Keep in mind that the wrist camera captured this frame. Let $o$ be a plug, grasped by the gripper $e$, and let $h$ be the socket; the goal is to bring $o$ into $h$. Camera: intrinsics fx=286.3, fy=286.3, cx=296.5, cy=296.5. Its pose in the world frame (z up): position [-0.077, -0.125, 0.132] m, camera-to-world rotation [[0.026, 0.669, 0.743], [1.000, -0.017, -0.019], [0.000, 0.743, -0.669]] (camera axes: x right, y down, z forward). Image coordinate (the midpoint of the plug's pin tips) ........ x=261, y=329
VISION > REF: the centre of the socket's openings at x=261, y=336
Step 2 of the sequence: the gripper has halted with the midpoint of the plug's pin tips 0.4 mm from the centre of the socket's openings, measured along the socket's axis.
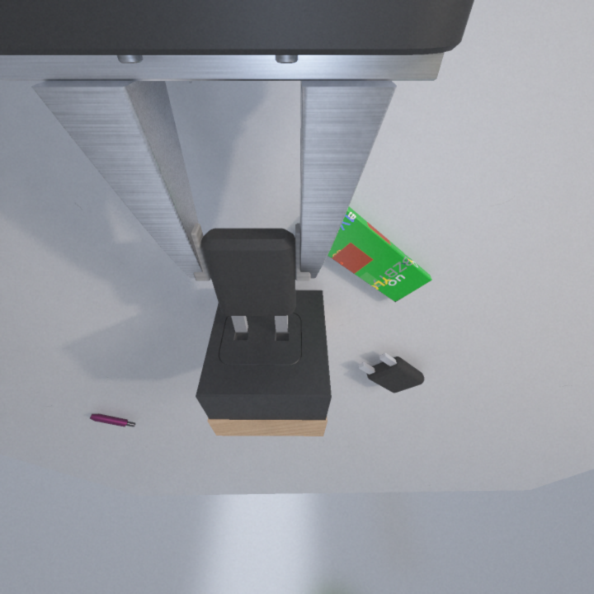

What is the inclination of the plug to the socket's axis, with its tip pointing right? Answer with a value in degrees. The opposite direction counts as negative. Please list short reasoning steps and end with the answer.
Tip at x=261, y=329
50 mm back along its center line: x=251, y=259
If it were straight, that would be at x=253, y=260
The difference has a component of 1.5 px left
At about 2.4 px/mm, that's 1.5 / 2.4 = 0.6 mm
Its tail end leans asin(0.6 / 50) = 1° that way, so its tip points right
=> 1
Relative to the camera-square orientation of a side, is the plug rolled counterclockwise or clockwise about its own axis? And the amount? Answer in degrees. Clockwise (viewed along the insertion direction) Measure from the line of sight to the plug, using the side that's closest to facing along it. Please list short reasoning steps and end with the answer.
Across its tip, its midline runs from x=236, y=329 to x=287, y=329
Square to the camera, that would run from x=235, y=334 to x=287, y=325
So it's rolled about 12° clockwise
=> Clockwise, 12°
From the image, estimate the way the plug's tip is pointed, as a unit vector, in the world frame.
[1.00, -0.03, 0.02]
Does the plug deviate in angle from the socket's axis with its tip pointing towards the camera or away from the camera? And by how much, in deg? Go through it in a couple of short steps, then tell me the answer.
If it were straight, the plug would be seen about 36° from end-on
It's seen about 37° from end-on
Its tail end leans 37 - 36 = 1° away from the camera, so its tip points towards the camera
=> Towards, 1°
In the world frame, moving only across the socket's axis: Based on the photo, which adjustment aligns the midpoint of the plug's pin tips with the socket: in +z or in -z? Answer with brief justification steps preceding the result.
Move right ≈ -0.5 mm, along [0.04, 0.98, -0.19]
Move away from the camera ≈ -4.0 mm, along [-0.01, -0.19, -0.98]
z: -0.5 × -0.19 + -4.0 × -0.98 = 4.0 mm
=> +z
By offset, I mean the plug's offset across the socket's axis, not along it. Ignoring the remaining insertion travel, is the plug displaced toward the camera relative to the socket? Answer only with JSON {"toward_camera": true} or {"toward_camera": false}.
{"toward_camera": false}
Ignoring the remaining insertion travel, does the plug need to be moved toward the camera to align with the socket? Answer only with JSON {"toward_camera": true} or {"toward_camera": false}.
{"toward_camera": true}
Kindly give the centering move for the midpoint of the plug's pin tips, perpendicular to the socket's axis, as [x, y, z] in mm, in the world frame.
[0.0, 0.3, 4.0]
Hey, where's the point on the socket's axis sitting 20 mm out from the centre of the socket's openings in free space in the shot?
x=258, y=313
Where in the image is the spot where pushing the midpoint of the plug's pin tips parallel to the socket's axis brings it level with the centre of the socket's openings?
x=262, y=330
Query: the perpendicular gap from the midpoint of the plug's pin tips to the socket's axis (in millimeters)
4.0 mm
